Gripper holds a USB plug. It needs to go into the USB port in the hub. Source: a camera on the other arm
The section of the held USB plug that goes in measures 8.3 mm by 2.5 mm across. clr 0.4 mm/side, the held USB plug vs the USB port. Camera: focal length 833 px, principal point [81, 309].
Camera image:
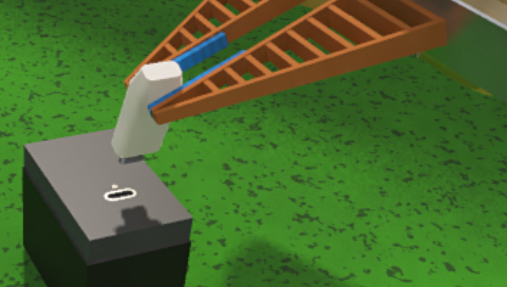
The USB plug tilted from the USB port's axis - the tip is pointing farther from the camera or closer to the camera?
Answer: farther
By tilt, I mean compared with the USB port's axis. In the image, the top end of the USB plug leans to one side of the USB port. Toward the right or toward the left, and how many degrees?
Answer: Toward the right, 9°
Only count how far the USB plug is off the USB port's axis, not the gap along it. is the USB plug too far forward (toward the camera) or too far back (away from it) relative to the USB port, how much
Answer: too far back, 3.9 mm
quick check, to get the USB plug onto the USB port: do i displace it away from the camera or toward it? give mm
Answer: toward the camera, 3.9 mm
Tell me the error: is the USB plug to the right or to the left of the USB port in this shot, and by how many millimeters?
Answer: To the right, 2.3 millimeters
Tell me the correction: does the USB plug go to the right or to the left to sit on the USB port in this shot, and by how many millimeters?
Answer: To the left, 2.3 millimeters
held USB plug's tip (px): [130, 160]
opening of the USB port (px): [120, 194]
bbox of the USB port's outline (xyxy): [107, 190, 133, 199]
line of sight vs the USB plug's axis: 40°
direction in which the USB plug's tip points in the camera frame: [-0.17, 0.47, 0.87]
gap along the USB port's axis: 1.06 cm
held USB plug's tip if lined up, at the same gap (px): [122, 166]
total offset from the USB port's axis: 0.45 cm
